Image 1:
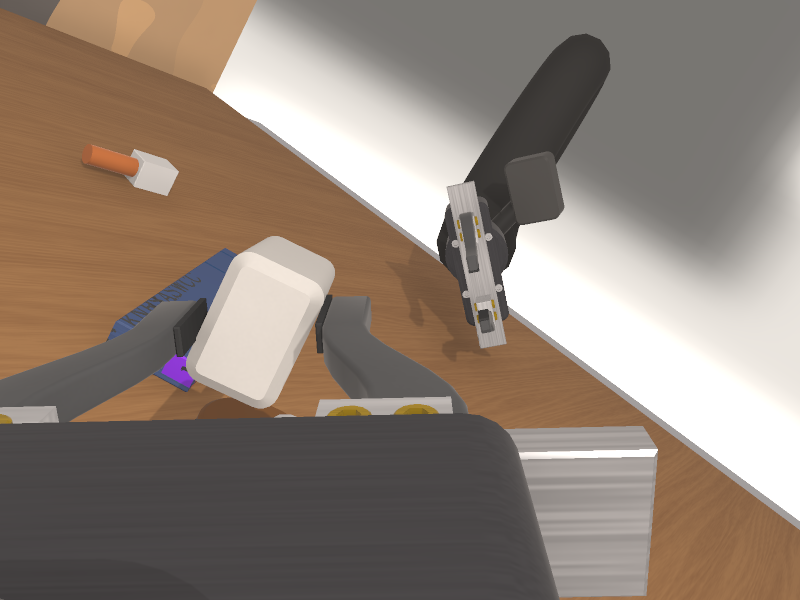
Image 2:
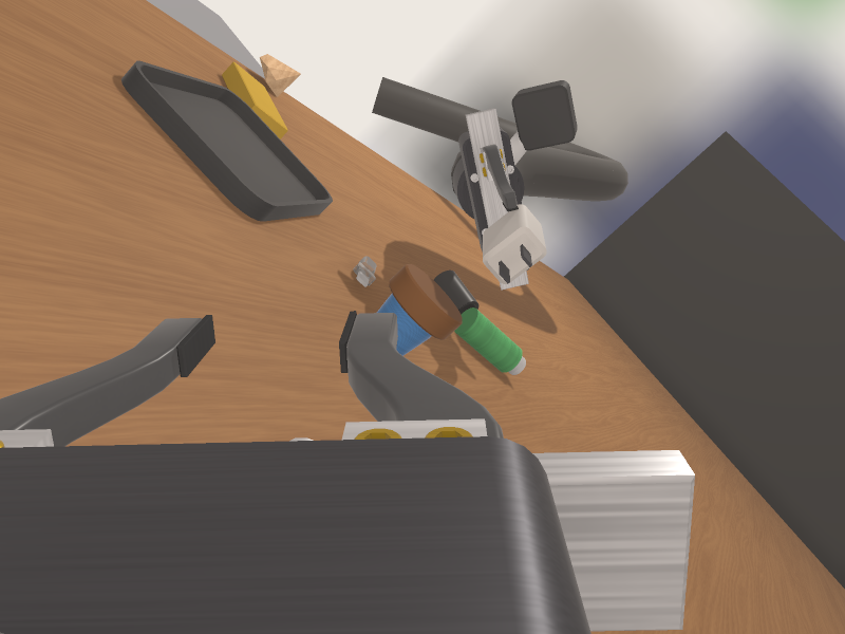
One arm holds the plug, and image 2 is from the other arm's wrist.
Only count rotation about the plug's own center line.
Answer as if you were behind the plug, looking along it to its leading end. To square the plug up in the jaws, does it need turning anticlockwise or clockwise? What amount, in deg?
28 degrees anticlockwise
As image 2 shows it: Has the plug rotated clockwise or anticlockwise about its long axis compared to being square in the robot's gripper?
Anticlockwise
